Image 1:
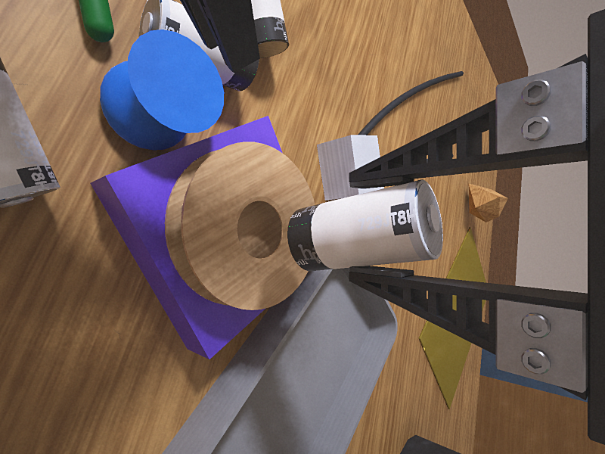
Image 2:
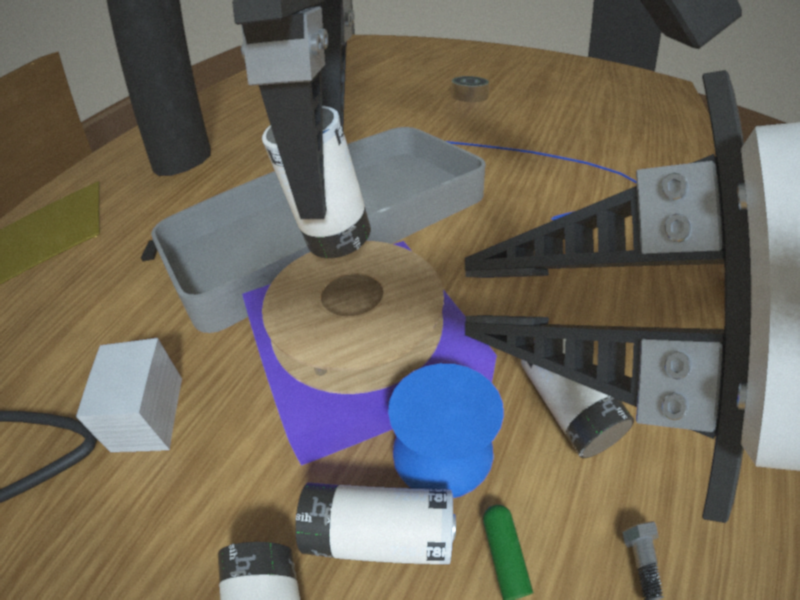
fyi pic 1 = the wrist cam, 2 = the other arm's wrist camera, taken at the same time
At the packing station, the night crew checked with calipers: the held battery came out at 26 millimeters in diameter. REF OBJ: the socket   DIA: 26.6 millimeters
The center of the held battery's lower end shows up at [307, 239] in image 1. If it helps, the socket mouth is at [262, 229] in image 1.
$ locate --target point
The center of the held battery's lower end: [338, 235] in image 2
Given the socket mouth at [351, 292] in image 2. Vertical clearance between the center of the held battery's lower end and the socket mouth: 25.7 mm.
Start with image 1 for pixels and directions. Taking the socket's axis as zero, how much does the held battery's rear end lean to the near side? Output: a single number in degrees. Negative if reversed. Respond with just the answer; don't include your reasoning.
-7
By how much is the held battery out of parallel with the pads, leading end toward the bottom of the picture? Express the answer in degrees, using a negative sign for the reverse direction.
9
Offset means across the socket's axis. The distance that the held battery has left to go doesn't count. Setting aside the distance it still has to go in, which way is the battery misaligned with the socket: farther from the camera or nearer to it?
Farther
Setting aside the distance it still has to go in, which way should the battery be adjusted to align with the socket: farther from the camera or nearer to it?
Nearer
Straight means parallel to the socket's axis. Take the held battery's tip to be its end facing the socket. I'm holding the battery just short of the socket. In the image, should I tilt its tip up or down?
Up
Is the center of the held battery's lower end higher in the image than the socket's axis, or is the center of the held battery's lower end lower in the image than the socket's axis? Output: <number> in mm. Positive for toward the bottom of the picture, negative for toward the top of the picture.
4.9
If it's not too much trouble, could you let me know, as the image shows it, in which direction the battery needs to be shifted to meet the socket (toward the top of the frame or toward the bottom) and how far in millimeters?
Toward the top of the frame, 4.9 mm
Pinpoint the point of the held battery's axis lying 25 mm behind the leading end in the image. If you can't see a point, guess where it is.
[361, 230]
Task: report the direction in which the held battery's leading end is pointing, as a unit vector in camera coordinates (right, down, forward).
[-0.79, 0.15, 0.60]
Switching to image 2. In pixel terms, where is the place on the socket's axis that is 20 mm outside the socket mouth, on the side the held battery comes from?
[345, 254]
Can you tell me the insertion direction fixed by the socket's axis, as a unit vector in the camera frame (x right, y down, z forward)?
[0.04, 0.73, 0.68]
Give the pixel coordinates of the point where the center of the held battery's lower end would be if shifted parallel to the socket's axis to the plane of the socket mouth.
[346, 284]
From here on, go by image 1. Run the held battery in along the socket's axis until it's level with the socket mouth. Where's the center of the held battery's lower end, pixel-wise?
[267, 239]
